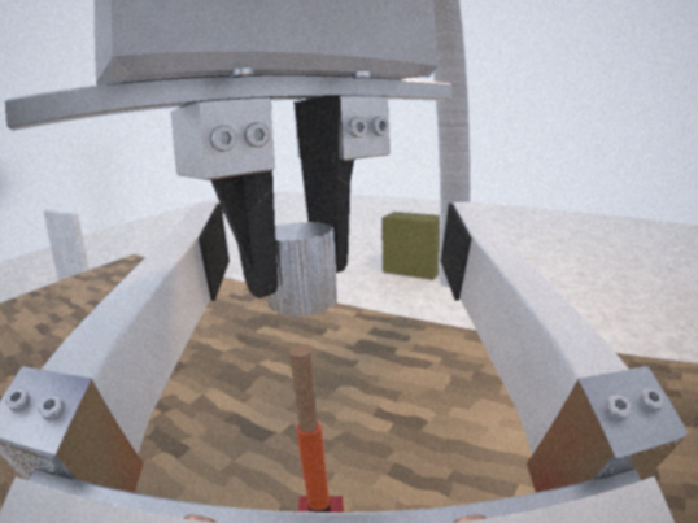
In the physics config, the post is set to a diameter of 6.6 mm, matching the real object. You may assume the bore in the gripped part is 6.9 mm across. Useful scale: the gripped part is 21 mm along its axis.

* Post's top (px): (299, 350)
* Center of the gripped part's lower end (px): (302, 300)
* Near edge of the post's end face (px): (300, 356)
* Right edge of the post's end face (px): (310, 349)
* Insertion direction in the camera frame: [0.06, 0.96, 0.28]
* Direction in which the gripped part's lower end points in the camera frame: [0.06, 0.96, 0.28]
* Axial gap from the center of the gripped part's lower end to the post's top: 1.72 cm
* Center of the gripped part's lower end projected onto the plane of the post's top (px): (307, 352)

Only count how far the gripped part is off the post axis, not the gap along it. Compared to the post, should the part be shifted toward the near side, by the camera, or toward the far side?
Toward the far side, 1.6 mm.

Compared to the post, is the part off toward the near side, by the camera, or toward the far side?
Toward the near side, 1.6 mm.

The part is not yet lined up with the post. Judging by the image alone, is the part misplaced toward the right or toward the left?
Toward the right

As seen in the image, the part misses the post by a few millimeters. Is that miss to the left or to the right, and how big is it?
To the right, 2.3 mm
